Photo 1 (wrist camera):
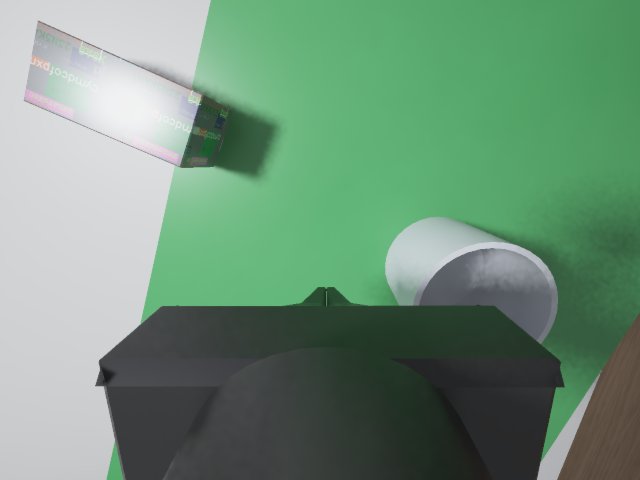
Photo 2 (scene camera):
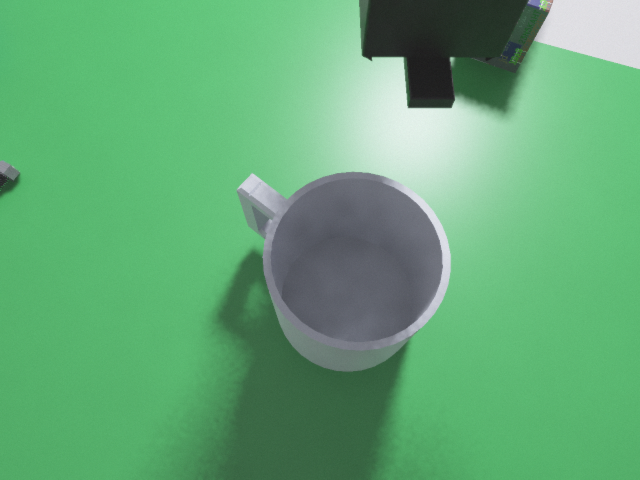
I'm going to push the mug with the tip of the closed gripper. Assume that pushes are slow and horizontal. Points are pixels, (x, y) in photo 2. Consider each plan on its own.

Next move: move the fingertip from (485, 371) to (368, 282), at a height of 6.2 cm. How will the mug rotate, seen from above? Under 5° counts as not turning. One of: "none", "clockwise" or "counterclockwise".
none

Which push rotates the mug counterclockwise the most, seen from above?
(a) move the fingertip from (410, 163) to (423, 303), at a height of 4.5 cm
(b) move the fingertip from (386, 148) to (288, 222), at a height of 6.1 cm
(b)
